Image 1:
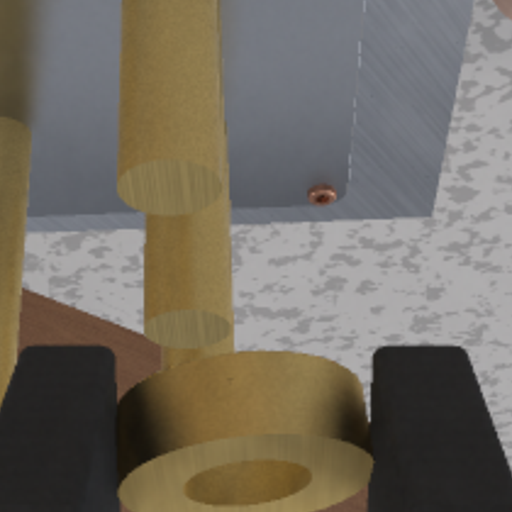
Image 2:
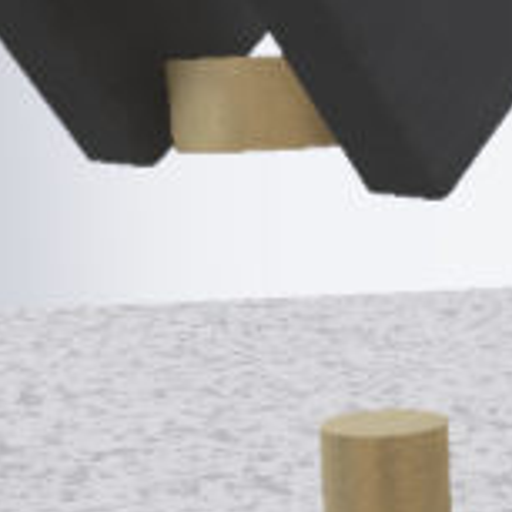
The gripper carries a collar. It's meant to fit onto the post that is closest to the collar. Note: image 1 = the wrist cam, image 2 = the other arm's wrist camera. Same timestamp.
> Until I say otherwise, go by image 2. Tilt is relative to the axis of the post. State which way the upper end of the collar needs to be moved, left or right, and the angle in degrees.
Right, 3 degrees

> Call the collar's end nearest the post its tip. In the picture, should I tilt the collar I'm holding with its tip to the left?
Yes

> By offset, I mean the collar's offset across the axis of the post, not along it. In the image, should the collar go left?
No

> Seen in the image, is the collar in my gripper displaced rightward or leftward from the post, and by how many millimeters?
Leftward, 5.3 mm

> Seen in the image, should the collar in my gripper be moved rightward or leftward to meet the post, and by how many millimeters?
Rightward, 5.3 mm

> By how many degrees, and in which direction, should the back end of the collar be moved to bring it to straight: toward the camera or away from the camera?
3°, toward the camera

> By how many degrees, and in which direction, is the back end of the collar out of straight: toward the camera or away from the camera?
3°, away from the camera

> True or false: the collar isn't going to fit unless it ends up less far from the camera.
True

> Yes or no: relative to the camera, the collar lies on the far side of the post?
Yes

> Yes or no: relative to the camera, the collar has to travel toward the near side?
Yes
